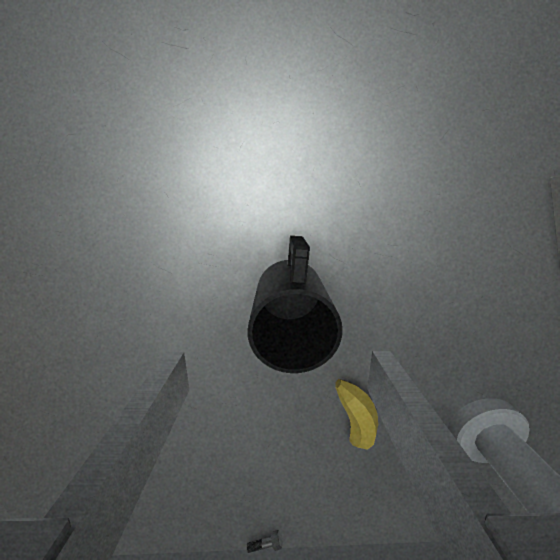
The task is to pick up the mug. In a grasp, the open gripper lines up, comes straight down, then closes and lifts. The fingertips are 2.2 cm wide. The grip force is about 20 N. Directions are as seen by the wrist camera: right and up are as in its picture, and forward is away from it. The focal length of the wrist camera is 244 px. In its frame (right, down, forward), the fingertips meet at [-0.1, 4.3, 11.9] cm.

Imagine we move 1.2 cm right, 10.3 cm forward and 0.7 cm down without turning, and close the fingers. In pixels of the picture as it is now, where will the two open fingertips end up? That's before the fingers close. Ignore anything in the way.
[244, 335] and [341, 334]

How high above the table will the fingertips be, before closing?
5.3 cm

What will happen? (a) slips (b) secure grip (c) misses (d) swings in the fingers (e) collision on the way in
b

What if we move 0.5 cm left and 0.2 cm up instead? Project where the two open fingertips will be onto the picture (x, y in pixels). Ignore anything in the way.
[177, 365] and [358, 364]

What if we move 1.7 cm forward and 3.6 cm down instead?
[199, 423] and [357, 422]
